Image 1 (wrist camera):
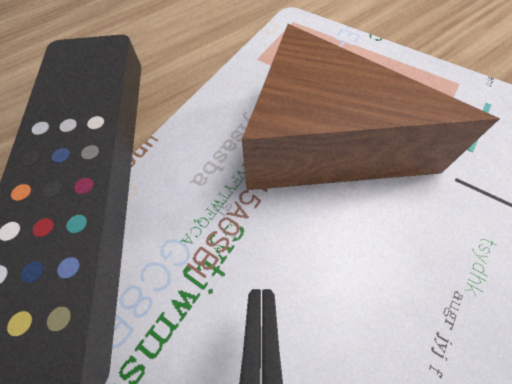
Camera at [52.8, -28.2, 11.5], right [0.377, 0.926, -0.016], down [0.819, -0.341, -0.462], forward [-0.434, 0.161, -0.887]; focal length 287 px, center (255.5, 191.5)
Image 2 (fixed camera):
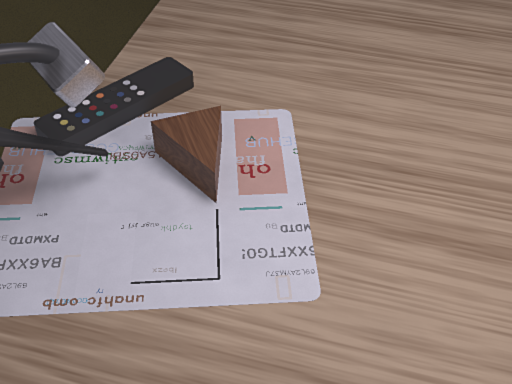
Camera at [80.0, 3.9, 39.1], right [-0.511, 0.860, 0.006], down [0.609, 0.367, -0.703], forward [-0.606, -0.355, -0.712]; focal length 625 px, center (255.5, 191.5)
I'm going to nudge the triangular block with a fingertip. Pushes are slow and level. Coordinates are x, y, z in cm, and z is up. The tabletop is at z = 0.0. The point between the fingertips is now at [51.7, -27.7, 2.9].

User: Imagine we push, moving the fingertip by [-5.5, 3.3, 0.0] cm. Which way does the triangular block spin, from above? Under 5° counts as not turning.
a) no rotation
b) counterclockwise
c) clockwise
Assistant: c

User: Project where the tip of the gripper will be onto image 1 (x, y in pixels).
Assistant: [284, 121]

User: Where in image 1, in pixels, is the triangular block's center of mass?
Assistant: [329, 121]
